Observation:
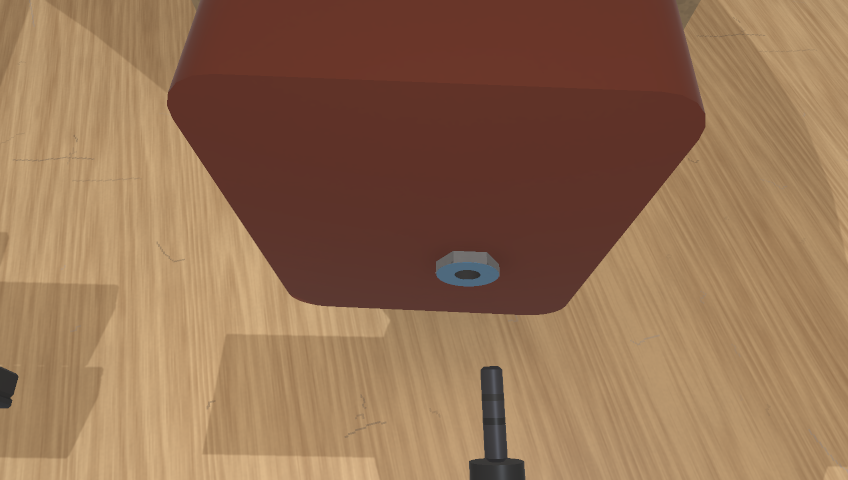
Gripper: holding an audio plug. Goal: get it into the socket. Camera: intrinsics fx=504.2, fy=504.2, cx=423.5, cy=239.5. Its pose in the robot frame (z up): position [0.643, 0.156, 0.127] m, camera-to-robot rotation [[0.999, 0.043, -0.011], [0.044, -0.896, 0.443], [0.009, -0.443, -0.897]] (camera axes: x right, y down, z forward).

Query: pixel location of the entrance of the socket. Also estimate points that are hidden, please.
[467, 274]
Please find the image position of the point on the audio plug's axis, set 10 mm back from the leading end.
[494, 433]
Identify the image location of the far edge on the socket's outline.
[467, 279]
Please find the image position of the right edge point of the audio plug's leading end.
[498, 366]
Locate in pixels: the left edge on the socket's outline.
[454, 274]
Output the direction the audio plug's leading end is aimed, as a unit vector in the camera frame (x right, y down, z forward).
[-0.02, -0.96, 0.29]
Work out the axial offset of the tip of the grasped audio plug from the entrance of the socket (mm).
13
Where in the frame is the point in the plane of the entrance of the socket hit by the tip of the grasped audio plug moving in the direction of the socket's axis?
[489, 287]
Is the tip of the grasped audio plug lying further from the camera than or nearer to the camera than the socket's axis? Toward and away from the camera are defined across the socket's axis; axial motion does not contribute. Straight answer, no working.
further
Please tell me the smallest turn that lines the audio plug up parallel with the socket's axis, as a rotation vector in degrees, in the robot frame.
[-10, 0, -4]
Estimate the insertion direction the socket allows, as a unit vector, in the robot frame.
[0.00, 1.00, 0.00]
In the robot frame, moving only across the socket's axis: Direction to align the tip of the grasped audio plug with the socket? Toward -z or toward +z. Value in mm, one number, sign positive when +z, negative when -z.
5
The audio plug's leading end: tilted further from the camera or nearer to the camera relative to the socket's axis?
nearer
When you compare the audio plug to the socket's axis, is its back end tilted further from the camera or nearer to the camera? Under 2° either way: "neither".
further
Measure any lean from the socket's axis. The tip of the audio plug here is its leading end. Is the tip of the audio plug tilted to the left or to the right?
The tip is tilted to the left.
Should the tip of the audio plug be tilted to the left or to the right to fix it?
The tip should be tilted to the right.
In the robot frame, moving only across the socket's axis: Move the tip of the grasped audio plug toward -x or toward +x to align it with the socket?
-x
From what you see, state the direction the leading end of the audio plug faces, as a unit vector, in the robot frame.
[-0.06, 0.98, 0.17]
